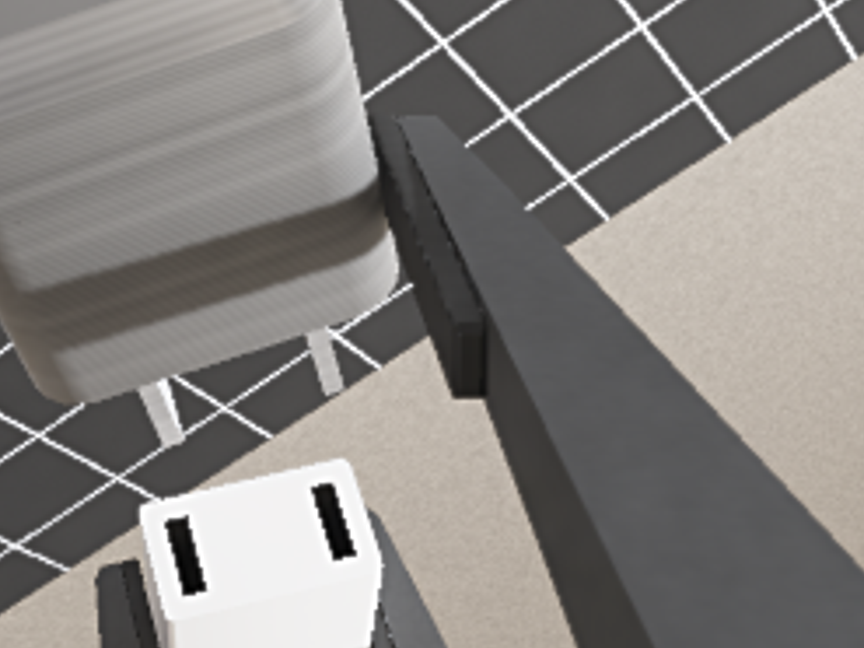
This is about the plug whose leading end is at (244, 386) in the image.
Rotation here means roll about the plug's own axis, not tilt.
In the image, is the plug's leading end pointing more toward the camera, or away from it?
Away
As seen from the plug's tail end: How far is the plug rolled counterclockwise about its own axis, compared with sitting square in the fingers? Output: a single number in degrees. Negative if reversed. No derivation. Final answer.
11
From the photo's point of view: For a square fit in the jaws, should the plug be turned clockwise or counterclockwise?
Clockwise
